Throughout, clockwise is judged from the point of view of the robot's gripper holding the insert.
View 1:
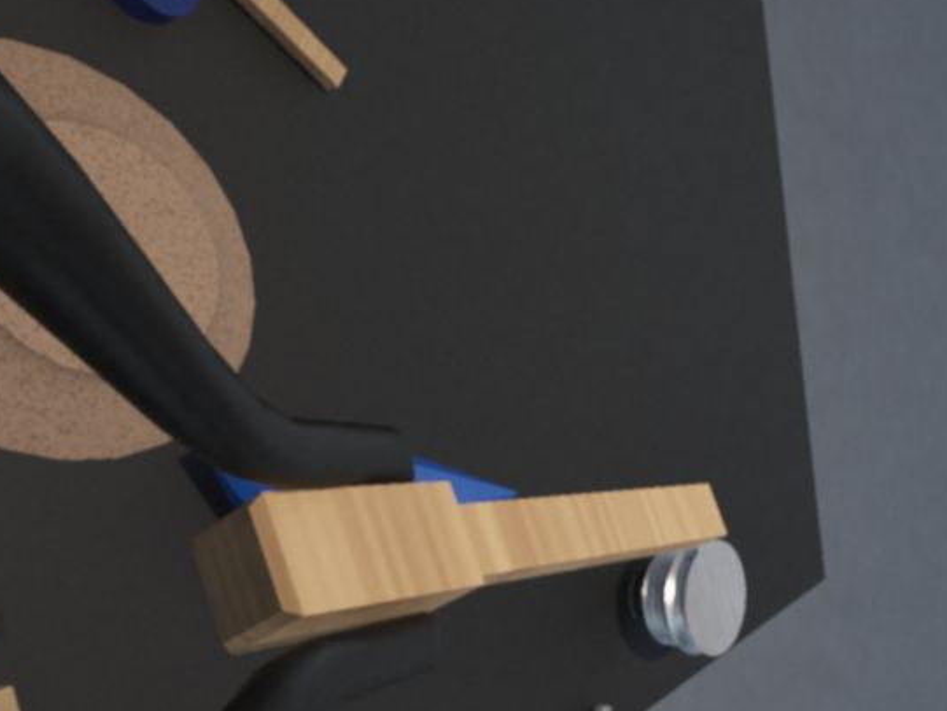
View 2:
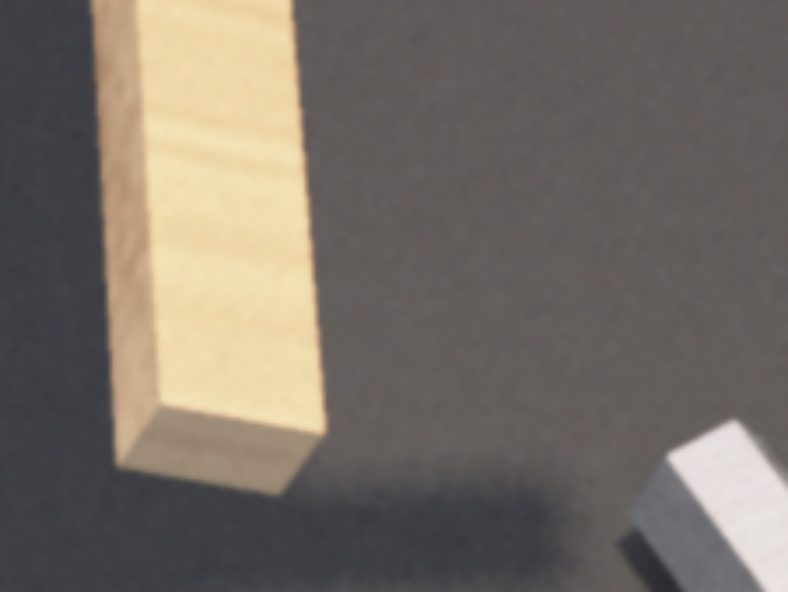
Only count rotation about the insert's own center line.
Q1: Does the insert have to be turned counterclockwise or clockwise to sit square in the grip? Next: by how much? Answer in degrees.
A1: 15° clockwise

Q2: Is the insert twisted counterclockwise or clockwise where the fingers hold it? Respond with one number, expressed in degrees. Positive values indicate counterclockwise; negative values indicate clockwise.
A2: +15
